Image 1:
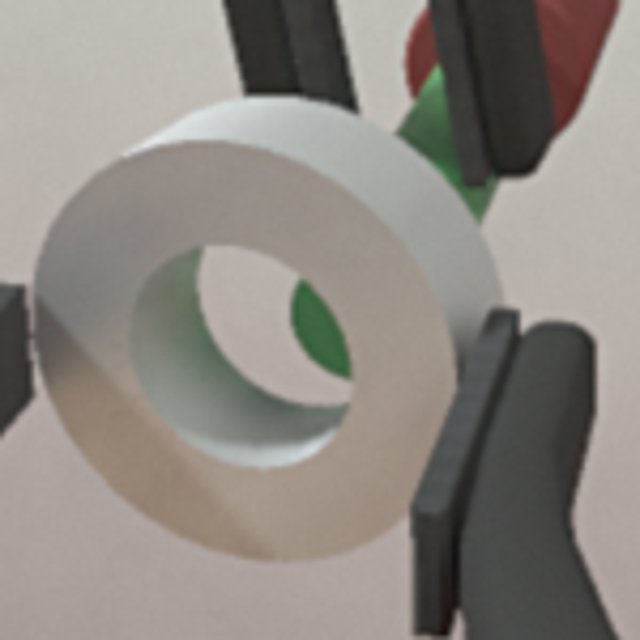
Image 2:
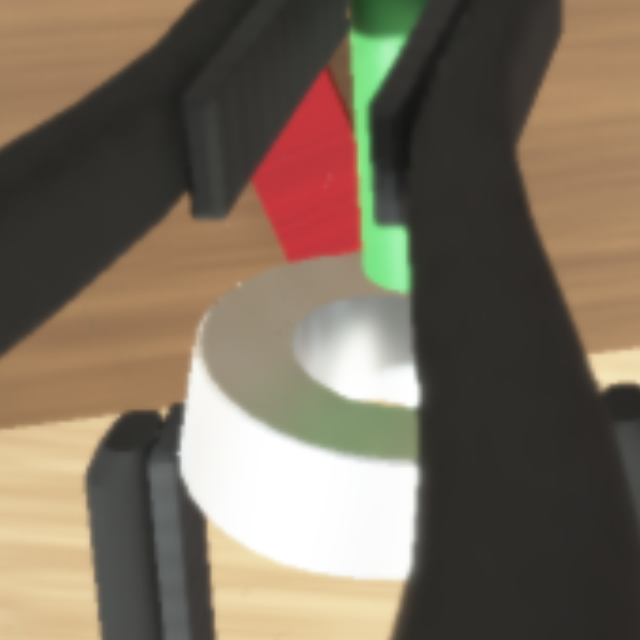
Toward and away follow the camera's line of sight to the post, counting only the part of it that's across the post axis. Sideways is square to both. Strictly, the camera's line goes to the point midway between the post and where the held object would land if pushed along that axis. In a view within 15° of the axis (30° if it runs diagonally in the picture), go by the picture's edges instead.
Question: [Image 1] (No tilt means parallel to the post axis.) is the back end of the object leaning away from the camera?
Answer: yes
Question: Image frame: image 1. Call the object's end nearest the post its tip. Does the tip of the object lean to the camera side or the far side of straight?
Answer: It leans to the camera side, by 7°.
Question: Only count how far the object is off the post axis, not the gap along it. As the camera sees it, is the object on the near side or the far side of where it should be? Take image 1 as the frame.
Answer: the near side
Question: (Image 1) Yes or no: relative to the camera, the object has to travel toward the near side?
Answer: No
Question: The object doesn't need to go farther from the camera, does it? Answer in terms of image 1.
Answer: Yes, it does.
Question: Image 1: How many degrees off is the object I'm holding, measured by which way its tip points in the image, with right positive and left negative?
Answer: 9°
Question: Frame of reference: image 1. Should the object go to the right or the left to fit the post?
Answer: It should go to the right.
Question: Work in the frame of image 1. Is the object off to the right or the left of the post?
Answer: It's off to the left.
